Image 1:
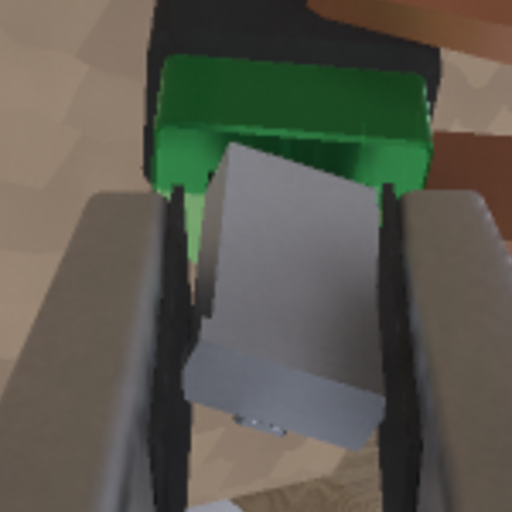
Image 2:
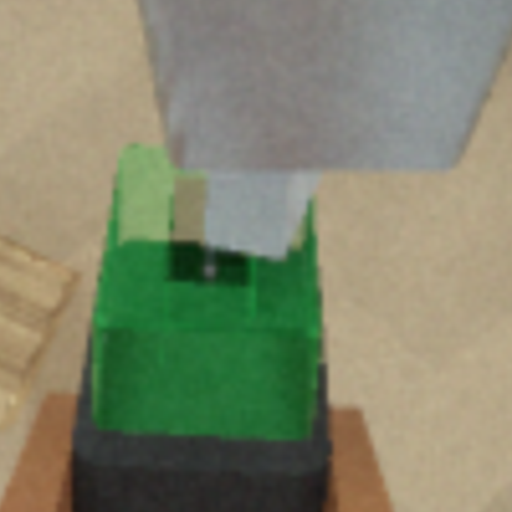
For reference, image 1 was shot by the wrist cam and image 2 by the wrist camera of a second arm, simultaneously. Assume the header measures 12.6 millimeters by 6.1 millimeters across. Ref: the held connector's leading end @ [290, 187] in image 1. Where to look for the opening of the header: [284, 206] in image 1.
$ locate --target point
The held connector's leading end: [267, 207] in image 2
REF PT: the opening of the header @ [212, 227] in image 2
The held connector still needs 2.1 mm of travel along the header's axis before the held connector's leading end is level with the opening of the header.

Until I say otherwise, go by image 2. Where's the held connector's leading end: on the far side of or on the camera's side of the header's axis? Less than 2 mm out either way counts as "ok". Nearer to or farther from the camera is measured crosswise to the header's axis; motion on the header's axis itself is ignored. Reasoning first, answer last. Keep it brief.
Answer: Image 2: tip at [267, 207], header at [212, 227]
Image 1: tip at [290, 187], header at [284, 206]
Let g be the gap along the axis, d the offset away from image 2's camera, and s the offset to the right in image 2
s ≈ 3.9 mm
In image 2 it looks 1.6 mm out along the axis: 0.8 g + 0.6 d - 0.01 s = 1.6
In image 1 it looks 0.5 mm across the axis (right is positive): -0.99 d + 0.11 s = 0.5
Solving: g = 2.1 mm, d = -0.1 mm
Answer: ok

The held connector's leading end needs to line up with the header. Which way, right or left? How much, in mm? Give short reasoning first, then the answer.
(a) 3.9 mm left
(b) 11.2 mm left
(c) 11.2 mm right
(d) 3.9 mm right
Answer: Tip at [267, 207], header at [212, 227]
Gap along the axis ≈ 2.1 mm
Pushed straight in, it lands at [265, 231]
Its miss has a component of 53.4 px right
Scale that way ≈ 13.82 px/mm
Offset = 53.4 / 13.82 = 3.9 mm
Answer: a

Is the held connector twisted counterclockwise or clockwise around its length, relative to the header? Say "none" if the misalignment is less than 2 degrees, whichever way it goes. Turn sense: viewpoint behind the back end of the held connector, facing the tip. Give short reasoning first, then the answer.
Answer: Across its tip, its midline runs from [230, 199] to [304, 215]
Matched to the header, that would run from [228, 205] to [305, 209]
So it's rolled about 16° clockwise
Answer: Clockwise

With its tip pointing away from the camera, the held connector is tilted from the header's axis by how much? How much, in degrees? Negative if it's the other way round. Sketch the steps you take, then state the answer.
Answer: If it were straight, the held connector would be seen about 54° from end-on
It's seen about 56° from end-on
Its back end leans 56 - 54 = 2° away from the camera, so its tip points towards the camera
Answer: -2

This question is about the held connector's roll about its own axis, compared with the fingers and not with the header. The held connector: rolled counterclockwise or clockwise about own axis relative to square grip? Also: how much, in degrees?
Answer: 22 degrees clockwise

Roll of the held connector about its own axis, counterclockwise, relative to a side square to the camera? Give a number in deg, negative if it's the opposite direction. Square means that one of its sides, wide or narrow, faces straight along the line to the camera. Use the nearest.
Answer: -14

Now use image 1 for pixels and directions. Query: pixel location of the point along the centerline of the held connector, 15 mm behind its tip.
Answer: [284, 329]

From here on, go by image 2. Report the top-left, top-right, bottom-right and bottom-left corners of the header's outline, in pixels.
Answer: [174, 175], [254, 179], [254, 286], [164, 281]

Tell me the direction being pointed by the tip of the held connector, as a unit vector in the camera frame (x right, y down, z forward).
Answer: [-0.03, 0.90, 0.43]

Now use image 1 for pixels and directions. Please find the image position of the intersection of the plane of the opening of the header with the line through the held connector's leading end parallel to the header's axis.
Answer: [290, 170]

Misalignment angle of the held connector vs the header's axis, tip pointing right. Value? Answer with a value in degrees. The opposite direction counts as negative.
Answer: 1

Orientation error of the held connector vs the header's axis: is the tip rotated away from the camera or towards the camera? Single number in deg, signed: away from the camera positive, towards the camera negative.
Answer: 0
